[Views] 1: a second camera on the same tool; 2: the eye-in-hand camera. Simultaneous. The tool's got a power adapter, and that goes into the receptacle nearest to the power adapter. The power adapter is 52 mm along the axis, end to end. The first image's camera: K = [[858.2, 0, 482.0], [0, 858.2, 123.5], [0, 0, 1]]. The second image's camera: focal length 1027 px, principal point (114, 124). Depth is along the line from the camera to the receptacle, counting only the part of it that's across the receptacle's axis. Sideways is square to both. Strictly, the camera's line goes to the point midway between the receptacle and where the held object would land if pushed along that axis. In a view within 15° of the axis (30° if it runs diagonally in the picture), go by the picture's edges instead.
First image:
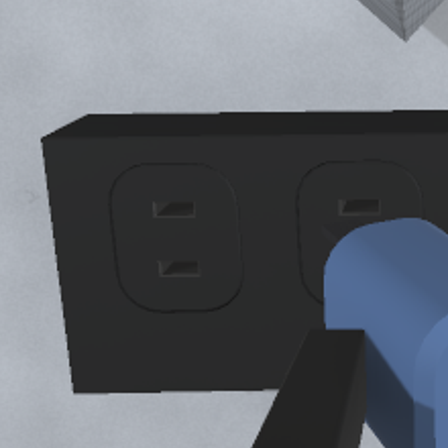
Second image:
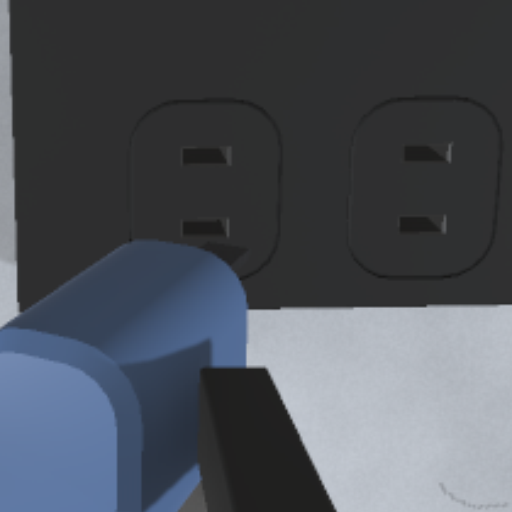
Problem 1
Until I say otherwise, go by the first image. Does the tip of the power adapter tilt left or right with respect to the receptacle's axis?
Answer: left

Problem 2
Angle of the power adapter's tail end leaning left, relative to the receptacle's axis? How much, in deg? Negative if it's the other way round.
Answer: -27

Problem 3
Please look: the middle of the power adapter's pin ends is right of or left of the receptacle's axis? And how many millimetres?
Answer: left, 2 mm

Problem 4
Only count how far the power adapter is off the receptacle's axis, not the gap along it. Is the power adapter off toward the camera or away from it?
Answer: toward

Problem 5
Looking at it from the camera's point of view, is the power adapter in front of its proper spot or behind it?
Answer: front
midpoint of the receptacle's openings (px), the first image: (361, 236)
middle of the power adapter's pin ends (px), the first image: (340, 260)
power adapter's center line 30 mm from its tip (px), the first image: (415, 332)
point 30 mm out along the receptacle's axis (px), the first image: (341, 299)
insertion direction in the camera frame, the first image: [-0.03, -0.23, 0.97]
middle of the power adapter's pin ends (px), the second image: (227, 291)
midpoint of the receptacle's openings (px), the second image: (205, 192)
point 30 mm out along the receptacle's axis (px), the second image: (229, 255)
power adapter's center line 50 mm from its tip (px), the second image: (54, 457)
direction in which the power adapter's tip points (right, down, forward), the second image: [0.45, -0.19, 0.87]
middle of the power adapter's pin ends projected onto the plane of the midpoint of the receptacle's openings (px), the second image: (205, 227)
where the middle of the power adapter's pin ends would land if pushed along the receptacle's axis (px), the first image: (358, 207)
